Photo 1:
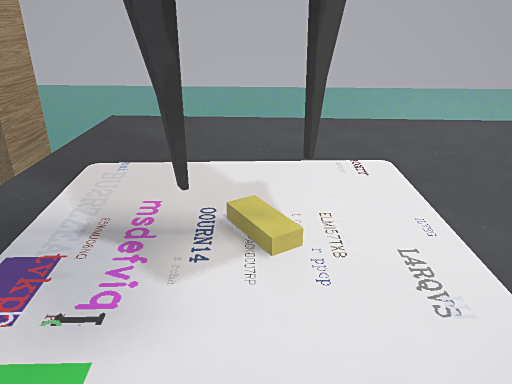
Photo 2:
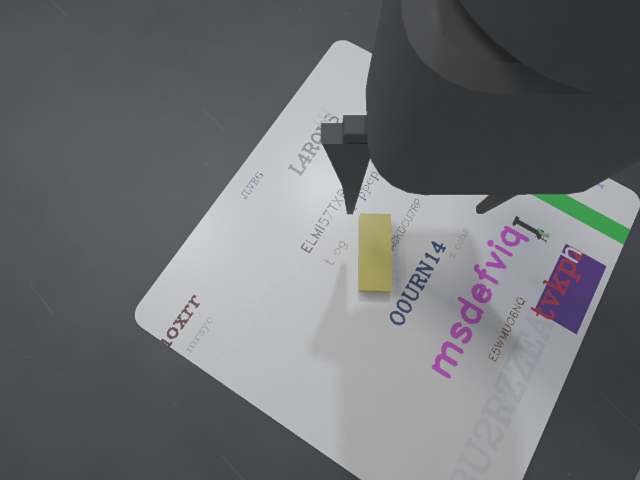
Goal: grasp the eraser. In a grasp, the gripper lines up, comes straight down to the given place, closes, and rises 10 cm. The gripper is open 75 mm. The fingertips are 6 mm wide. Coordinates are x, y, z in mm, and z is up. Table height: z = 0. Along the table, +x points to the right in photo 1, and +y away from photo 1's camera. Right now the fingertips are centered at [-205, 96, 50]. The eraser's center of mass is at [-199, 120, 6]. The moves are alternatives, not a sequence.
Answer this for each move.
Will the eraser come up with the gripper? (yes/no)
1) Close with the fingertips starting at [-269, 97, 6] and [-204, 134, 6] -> no
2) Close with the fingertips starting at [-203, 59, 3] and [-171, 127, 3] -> no
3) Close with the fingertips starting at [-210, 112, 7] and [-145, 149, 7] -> yes
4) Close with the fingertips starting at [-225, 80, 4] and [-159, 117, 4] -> yes
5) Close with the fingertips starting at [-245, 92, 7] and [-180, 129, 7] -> yes
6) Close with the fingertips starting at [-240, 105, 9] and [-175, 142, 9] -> yes
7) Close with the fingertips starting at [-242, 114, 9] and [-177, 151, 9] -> yes
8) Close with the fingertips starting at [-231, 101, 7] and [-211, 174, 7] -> no
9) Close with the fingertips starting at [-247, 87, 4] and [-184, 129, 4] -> yes
